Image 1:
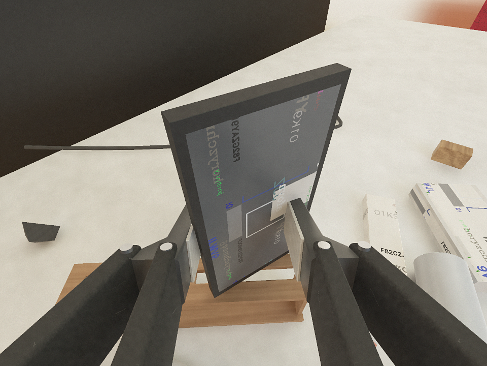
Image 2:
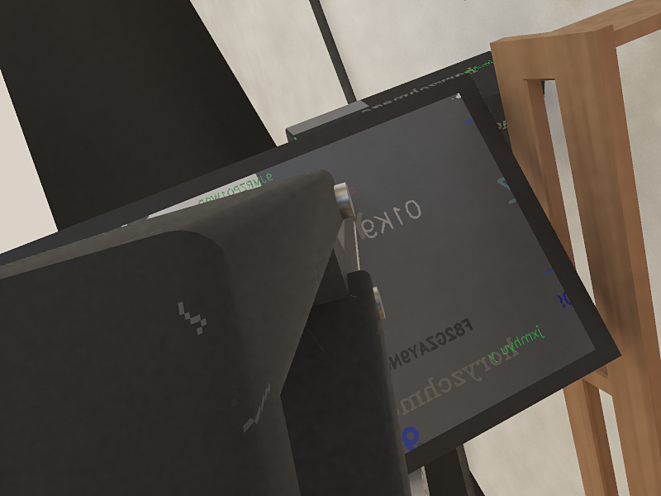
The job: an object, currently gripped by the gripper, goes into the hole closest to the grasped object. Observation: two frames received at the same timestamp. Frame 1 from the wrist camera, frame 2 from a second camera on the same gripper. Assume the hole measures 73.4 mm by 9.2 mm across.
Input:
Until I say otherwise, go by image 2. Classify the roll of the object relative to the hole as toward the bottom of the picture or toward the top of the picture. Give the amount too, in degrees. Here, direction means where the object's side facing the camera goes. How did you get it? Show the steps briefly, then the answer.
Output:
Across its tip, its midline runs from [463, 79] to [612, 356]
Matched to the hole, that would run from [503, 58] to [562, 344]
So it's rolled about 29° toward the top of the picture
So: Up, 29°
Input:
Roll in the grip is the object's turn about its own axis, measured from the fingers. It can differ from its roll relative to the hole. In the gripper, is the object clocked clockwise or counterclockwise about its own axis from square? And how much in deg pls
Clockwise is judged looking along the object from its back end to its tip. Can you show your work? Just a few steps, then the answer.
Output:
Across its tip, its midline runs from [463, 79] to [612, 356]
Square in the fingers, that would run from [507, 58] to [558, 342]
So it's rolled about 31° counterclockwise
So: Counterclockwise, 31°
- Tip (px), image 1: [257, 266]
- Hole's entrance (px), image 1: [246, 274]
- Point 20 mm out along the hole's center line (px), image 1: [246, 261]
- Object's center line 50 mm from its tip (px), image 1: [259, 225]
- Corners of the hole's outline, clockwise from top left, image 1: [196, 270], [296, 265], [298, 278], [195, 283]
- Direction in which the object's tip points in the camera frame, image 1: [0.01, 0.70, 0.71]
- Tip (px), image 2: [535, 213]
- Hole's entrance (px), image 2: [568, 237]
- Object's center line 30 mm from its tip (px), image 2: [423, 265]
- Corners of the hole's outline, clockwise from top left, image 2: [524, 81], [553, 81], [606, 376], [579, 361]
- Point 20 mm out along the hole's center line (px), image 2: [496, 272]
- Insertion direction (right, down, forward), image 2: [0.89, -0.39, 0.24]
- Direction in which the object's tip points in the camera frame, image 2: [0.89, -0.39, 0.24]
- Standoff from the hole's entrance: 4.9 mm
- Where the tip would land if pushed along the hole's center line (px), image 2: [552, 205]
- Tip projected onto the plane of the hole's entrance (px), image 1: [256, 269]
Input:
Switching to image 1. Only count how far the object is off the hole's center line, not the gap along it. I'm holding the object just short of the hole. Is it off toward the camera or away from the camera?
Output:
It's off away from the camera.
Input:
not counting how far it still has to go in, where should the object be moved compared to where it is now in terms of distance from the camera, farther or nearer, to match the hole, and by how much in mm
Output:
nearer, 4.2 mm
